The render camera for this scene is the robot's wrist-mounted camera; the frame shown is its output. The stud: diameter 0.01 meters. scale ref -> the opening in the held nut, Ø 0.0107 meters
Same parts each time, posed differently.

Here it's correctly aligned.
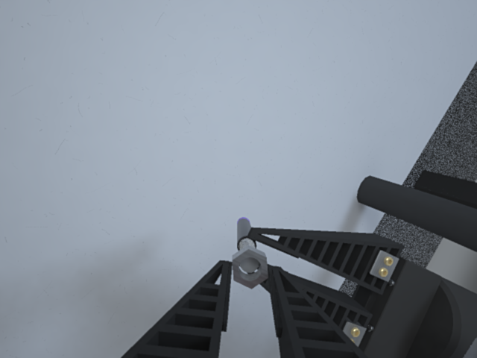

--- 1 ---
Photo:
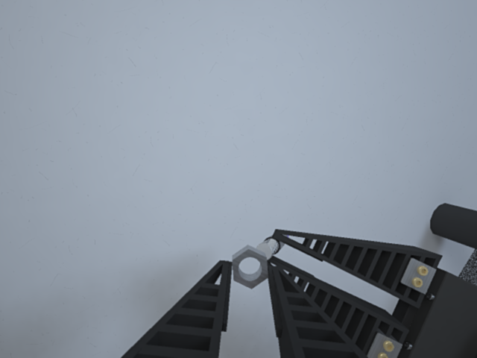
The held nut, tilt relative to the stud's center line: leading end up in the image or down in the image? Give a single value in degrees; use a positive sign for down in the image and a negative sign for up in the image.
-8

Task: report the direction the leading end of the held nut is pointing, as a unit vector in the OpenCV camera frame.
[0.00, 0.02, 1.00]

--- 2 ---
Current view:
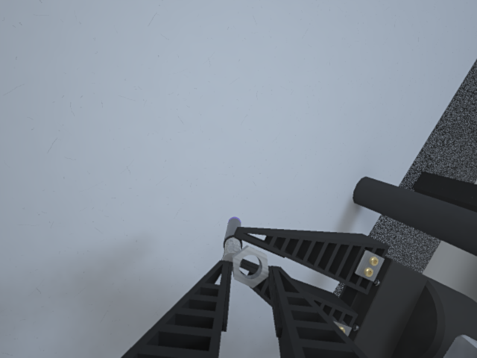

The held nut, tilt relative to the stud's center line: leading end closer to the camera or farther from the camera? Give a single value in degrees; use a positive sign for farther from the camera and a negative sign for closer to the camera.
9

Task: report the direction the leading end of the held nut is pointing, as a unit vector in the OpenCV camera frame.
[-0.09, 0.18, 0.98]

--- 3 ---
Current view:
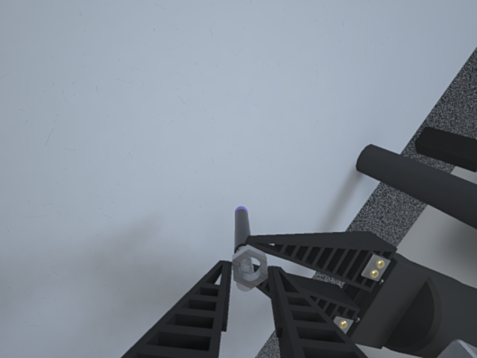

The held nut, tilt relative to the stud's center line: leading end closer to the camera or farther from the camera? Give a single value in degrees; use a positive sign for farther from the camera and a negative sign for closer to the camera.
10

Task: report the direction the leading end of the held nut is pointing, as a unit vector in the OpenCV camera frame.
[0.00, 0.02, 1.00]

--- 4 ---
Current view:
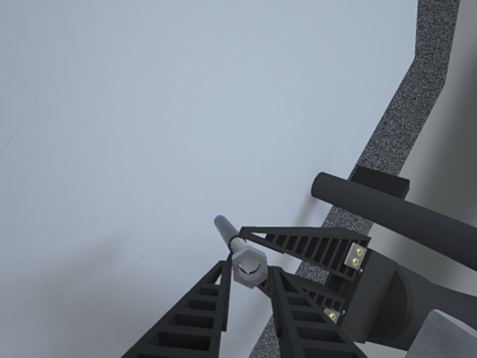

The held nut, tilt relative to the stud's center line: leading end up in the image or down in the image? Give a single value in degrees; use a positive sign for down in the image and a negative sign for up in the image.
1

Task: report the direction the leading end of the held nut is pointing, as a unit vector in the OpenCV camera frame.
[0.00, 0.02, 1.00]
